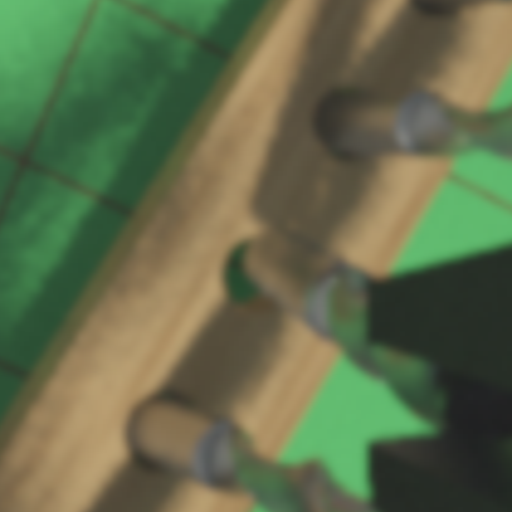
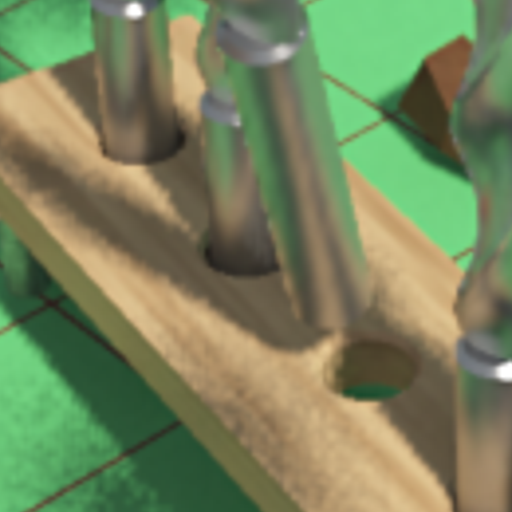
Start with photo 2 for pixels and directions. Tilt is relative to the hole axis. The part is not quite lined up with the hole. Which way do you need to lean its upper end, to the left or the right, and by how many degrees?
To the right, 6.4°
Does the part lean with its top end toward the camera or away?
toward
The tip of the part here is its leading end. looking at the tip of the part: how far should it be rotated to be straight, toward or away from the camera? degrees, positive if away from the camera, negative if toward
-16.8°
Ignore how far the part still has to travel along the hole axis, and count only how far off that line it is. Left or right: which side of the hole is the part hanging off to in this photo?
left
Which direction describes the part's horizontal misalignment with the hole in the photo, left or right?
Left
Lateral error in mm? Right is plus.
-3.1 mm
